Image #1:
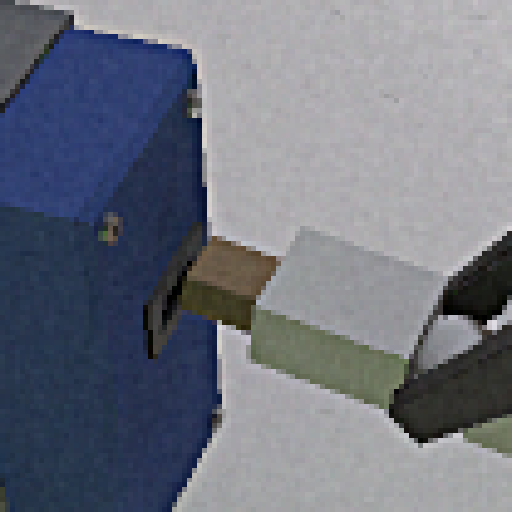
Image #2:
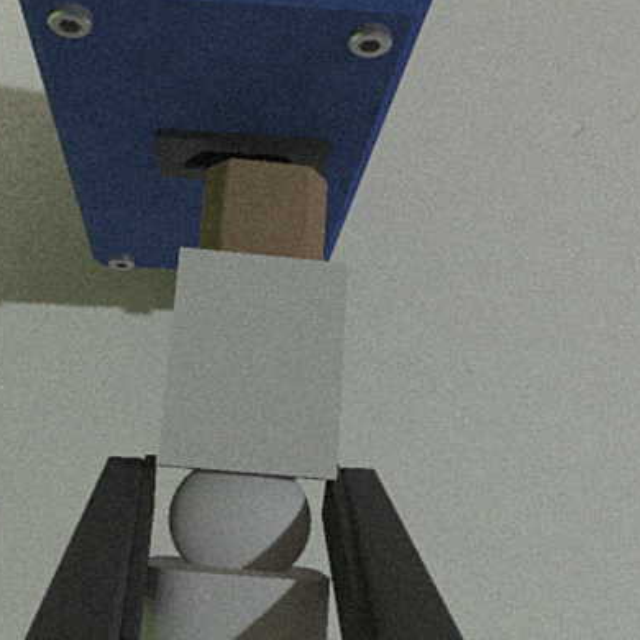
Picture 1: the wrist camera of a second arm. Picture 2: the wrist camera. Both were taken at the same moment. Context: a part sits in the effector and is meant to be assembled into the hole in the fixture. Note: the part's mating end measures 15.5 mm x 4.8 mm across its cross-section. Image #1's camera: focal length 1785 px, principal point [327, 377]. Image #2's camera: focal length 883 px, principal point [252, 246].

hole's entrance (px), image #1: [179, 291]
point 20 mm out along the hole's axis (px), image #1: [302, 318]
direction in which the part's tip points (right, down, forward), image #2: [0.08, -0.96, 0.27]
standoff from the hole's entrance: 2 mm
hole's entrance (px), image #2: [241, 162]

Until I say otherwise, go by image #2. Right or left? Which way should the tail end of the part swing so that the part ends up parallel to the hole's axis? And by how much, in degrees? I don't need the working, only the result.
3° right

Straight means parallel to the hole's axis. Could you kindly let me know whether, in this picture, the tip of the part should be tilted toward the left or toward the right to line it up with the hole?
The tip should be tilted toward the left.

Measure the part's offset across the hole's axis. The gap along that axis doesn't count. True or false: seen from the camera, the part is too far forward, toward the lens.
True

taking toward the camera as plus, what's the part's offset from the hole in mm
+3 mm
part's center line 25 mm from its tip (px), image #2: [252, 368]

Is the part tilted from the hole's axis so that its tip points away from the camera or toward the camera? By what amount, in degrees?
7° toward

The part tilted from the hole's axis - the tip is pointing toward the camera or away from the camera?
toward
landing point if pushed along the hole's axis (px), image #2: [269, 153]
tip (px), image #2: [268, 168]
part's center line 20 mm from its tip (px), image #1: [319, 308]
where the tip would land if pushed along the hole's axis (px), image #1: [186, 263]
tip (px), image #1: [199, 266]

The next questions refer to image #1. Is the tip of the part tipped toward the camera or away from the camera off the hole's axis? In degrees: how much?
3° toward
